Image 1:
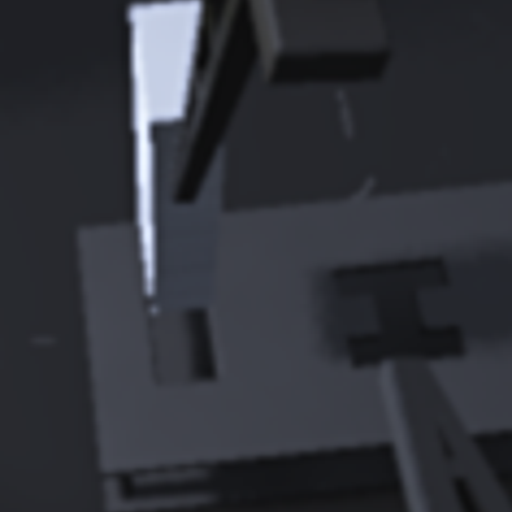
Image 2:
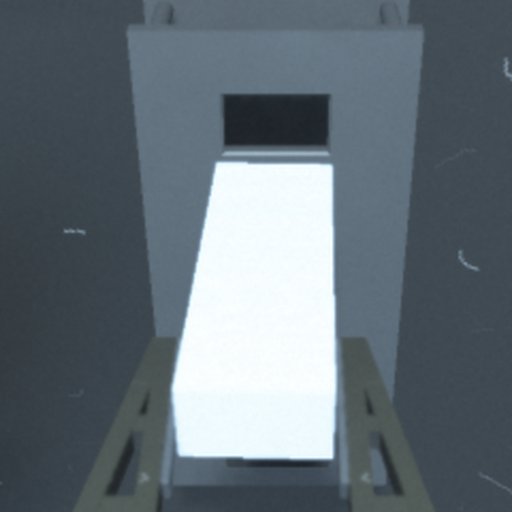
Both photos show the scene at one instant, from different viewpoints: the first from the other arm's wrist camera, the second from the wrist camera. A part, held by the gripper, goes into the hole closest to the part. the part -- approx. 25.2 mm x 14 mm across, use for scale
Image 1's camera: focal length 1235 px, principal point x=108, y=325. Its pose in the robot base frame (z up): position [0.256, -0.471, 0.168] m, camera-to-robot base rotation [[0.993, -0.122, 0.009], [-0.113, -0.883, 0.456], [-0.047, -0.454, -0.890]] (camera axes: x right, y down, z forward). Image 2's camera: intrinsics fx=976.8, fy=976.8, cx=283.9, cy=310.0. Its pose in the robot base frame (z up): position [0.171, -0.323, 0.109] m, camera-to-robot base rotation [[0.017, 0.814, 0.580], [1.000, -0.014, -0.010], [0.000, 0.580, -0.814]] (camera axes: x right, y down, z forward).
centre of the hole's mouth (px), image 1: x=182, y=334
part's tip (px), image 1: x=176, y=262
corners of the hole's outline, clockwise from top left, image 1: x=147, y=293, x=205, y=286, x=219, y=377, x=158, y=384
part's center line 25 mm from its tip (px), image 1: x=177, y=208
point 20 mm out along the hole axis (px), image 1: x=183, y=298
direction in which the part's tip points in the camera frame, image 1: [0.04, 0.42, 0.90]
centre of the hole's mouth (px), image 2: x=276, y=125
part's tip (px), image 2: x=274, y=192
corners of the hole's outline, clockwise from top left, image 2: x=222, y=96, x=329, y=96, x=327, y=153, x=224, y=153
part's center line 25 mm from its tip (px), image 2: x=269, y=251
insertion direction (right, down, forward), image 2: [0.00, -0.58, 0.81]
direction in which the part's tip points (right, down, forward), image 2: [0.03, -0.58, 0.81]
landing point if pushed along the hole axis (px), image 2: x=275, y=119
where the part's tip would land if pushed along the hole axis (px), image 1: x=176, y=335
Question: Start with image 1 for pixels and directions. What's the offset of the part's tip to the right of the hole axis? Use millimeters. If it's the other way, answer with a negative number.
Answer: -1.7
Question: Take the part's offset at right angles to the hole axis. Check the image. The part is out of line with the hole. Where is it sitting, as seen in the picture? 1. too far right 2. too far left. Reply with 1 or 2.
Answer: 2
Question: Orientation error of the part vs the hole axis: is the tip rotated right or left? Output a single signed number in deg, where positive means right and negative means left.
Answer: 0
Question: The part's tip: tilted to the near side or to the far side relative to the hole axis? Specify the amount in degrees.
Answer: far side, 2°
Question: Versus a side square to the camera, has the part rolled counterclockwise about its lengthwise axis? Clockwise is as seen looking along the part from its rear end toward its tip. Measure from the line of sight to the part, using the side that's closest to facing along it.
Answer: yes
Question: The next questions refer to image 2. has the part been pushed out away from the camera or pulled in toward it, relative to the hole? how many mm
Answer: pulled in toward the camera, 1.7 mm
